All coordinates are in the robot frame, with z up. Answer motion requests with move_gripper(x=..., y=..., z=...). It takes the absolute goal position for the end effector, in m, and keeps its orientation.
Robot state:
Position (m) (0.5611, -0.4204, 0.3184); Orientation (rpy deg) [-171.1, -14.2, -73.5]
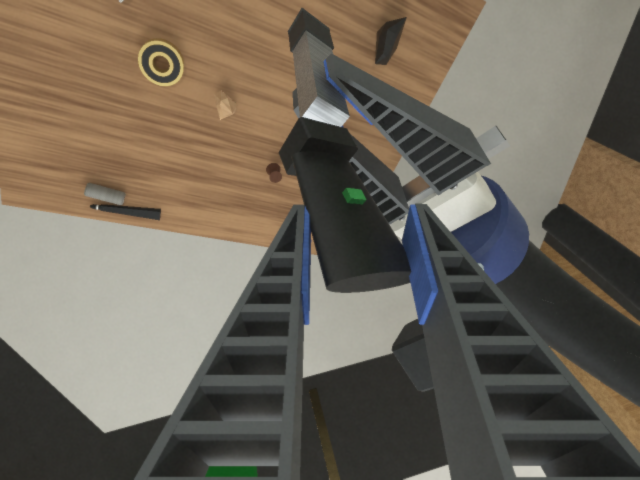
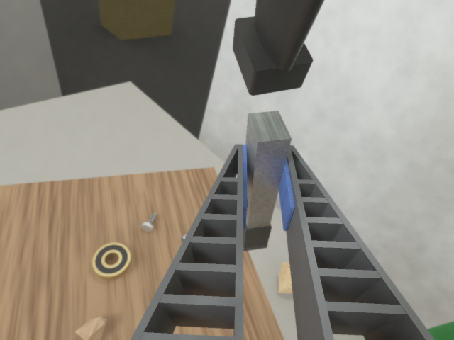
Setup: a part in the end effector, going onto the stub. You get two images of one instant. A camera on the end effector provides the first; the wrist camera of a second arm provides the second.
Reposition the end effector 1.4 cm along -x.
move_gripper(x=0.5471, y=-0.4204, z=0.3184)
